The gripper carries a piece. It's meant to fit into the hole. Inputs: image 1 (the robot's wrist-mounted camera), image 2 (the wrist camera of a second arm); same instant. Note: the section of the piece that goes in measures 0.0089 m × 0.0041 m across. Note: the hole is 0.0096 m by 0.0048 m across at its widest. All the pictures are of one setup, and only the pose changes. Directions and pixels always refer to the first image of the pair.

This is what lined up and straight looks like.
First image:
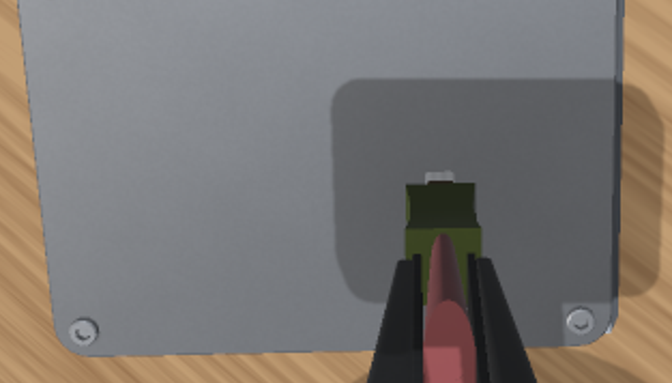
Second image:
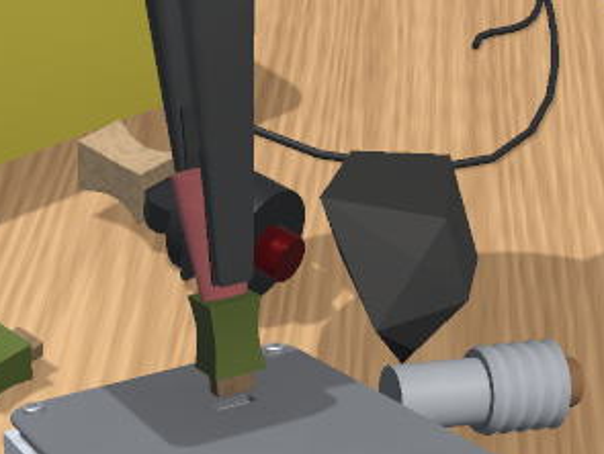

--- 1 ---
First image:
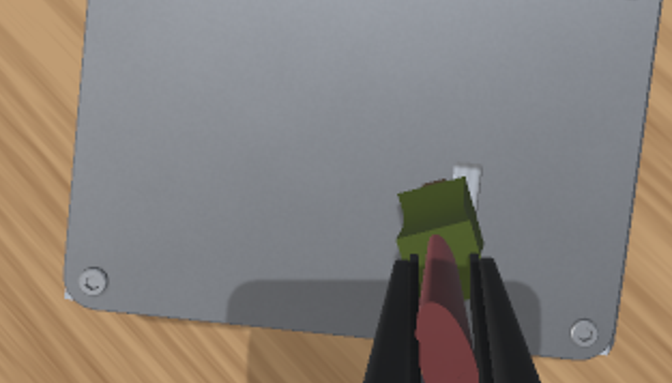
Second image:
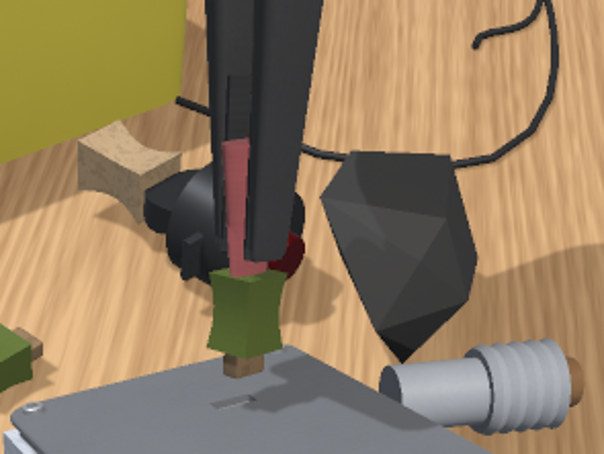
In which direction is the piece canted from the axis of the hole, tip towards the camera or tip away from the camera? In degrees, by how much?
towards, 7.3 degrees
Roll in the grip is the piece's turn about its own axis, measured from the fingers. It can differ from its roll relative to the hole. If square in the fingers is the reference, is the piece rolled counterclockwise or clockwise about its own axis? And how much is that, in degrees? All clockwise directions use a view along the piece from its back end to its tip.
counterclockwise, 14.0 degrees
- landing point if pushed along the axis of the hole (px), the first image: [438, 191]

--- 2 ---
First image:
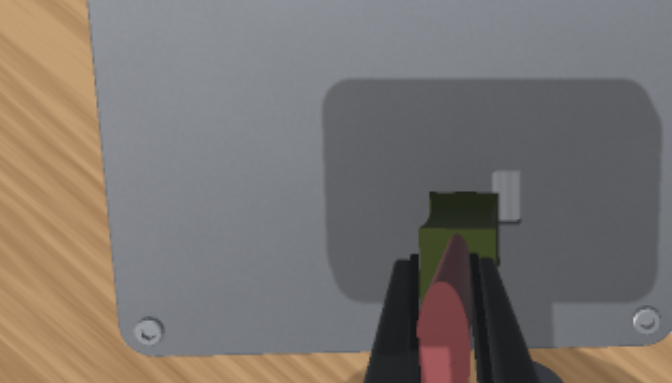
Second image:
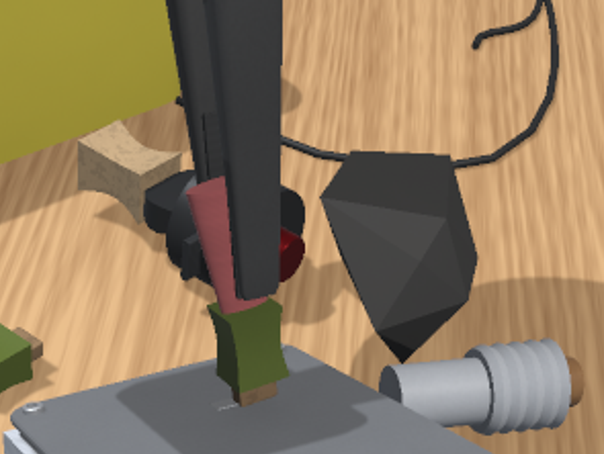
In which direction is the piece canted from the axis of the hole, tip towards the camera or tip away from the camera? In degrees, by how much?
away, 5.6 degrees
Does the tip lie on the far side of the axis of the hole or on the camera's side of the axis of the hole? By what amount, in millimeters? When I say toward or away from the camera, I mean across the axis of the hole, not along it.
far side, 1.1 mm
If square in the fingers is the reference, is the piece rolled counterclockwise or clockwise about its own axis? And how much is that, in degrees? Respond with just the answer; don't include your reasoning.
clockwise, 0.3 degrees
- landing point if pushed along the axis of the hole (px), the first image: [465, 210]

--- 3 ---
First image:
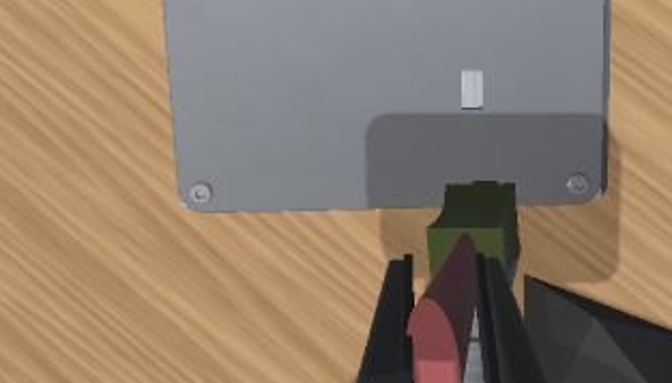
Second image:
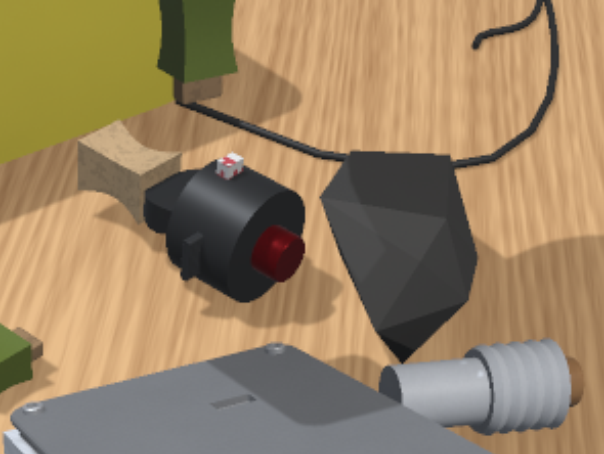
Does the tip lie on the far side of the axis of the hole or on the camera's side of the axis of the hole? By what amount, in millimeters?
camera's side, 2.3 mm
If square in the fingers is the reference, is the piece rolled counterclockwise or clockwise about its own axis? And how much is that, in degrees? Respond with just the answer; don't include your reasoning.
counterclockwise, 4.0 degrees
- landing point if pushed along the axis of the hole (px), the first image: [468, 79]
